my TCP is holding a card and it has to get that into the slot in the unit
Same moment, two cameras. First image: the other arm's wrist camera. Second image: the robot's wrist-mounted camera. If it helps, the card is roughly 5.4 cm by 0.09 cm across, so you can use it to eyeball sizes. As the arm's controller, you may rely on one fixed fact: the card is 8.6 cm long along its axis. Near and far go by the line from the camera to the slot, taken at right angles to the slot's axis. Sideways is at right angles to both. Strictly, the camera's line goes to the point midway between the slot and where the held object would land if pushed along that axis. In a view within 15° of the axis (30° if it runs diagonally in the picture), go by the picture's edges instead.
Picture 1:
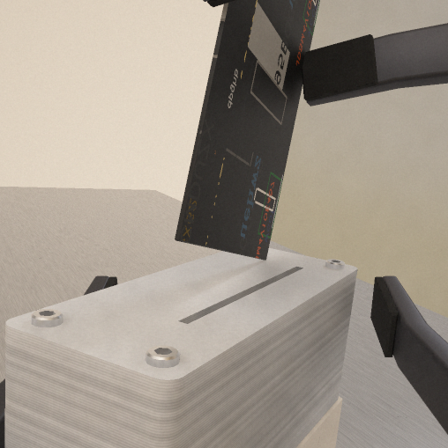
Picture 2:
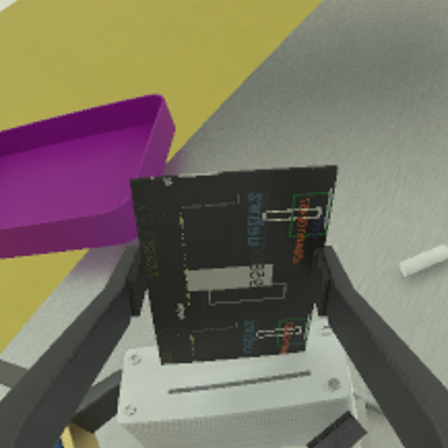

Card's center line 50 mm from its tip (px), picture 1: (274, 35)
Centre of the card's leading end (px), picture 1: (229, 252)
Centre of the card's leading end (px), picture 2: (233, 358)
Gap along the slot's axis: 7.1 mm

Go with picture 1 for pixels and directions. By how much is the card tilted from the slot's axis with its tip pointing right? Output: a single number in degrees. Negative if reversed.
-6

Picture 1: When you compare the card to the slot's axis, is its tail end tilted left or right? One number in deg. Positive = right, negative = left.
6
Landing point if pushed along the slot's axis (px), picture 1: (226, 282)
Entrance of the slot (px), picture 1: (252, 289)

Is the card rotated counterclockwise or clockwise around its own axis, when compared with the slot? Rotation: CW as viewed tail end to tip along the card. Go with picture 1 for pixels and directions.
Counterclockwise

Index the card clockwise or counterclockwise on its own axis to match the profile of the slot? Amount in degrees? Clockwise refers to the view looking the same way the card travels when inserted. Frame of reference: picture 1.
Clockwise, 6 deg
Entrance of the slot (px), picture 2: (237, 383)
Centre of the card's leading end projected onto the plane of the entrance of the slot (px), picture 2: (238, 367)
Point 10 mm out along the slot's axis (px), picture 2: (230, 370)
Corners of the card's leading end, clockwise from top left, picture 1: (177, 241), (182, 242), (264, 260), (261, 259)

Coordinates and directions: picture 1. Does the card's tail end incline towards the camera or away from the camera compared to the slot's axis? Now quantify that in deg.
Away, 14 deg

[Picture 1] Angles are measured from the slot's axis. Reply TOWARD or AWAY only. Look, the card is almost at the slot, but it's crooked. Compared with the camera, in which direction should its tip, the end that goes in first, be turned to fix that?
AWAY

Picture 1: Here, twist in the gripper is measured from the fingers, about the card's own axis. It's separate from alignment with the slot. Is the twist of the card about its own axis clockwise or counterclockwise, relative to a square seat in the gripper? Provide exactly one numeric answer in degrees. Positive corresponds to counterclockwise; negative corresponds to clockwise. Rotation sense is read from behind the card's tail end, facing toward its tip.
6
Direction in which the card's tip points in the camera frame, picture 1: [-0.20, 0.98, -0.01]

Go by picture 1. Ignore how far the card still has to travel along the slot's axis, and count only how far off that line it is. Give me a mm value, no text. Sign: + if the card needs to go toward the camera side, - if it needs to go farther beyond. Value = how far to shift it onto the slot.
3.4
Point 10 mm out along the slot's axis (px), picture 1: (256, 246)
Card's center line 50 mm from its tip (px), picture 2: (234, 267)

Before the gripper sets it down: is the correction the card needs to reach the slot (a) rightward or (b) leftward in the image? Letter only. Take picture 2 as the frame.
b

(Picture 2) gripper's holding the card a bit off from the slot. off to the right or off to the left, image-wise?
to the right
